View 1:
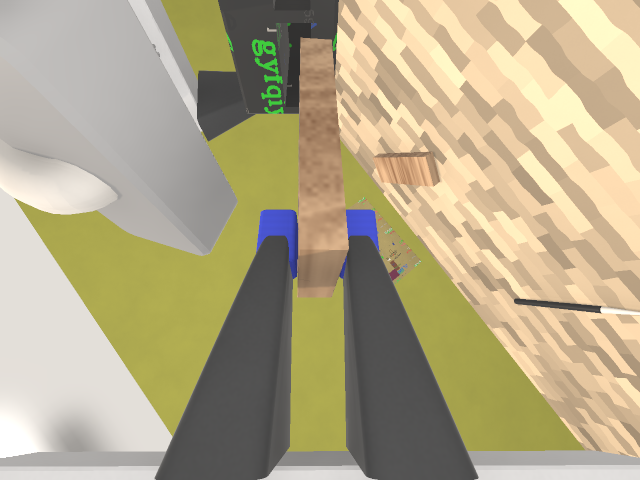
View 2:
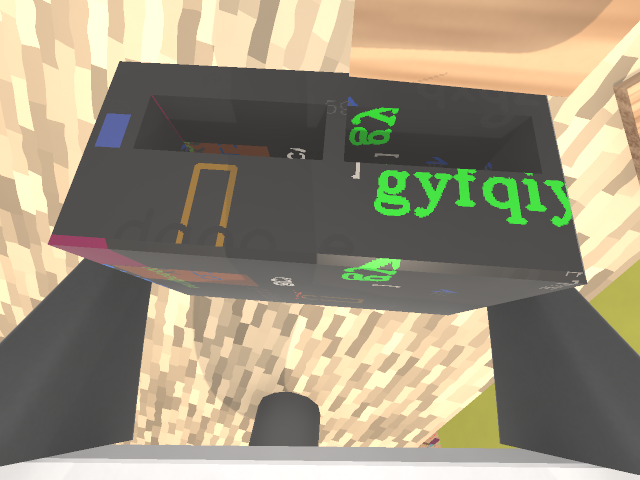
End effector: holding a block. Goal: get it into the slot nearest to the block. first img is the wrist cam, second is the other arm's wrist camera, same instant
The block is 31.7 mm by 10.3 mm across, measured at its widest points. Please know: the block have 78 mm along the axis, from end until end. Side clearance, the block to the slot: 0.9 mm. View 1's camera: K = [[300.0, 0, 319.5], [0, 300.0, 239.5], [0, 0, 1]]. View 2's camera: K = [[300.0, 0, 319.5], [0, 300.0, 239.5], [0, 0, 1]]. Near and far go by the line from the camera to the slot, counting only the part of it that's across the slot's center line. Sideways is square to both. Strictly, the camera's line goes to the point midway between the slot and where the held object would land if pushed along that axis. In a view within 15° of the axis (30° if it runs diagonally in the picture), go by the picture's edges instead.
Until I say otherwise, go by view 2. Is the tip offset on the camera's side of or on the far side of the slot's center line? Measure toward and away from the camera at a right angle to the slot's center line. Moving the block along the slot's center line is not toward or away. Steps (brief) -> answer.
View 2: tip at x=454, y=62, slot at x=440, y=138
View 1: tip at x=313, y=83, slot at x=296, y=70
Let g be the gap along the axis, d the offset away from view 2's camera, and s the offset to the right in view 2
s ≈ -3.5 mm
In view 2 it looks 10.4 mm out along the axis: 0.67 g + 0.74 d + 0.03 s = 10.4
In view 1 it looks 6.5 mm across the axis (right is positive): 0.95 d - 0.3 s = 6.5
Solving: g = 9.3 mm, d = 5.7 mm
So: far side
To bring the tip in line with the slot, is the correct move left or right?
right
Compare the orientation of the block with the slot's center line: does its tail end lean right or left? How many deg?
1° left
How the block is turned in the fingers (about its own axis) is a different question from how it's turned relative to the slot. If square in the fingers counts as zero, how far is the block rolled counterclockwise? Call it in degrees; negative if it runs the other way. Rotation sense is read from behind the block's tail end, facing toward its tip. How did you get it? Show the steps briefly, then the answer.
Across its tip, its midline runs from x=352, y=53 to x=562, y=72
Square in the fingers, that would run from x=352, y=59 to x=560, y=66
So it's rolled about 4° clockwise
So: -4
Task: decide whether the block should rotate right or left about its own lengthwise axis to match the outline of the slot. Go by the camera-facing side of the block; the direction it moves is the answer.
right
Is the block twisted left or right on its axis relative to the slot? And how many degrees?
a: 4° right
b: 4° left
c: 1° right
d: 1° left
b
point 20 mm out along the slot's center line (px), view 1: x=294, y=104
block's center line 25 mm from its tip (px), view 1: x=314, y=130
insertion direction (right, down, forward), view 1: [0.00, -0.88, 0.47]
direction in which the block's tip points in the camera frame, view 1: [-0.03, -0.88, 0.48]
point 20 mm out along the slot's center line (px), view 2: x=505, y=24
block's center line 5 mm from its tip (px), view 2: x=469, y=30
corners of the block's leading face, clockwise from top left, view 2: x=356, y=31, x=558, y=48, x=566, y=98, x=348, y=77
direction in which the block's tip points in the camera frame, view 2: [0.02, 0.35, 0.94]
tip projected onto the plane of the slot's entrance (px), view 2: x=433, y=107
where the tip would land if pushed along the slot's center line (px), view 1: x=313, y=68
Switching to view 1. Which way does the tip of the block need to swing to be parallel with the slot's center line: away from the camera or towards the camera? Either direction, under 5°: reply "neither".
neither
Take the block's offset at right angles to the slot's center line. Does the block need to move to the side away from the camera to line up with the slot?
Yes
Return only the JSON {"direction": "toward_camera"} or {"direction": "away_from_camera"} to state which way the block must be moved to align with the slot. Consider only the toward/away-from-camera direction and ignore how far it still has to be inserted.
{"direction": "away_from_camera"}
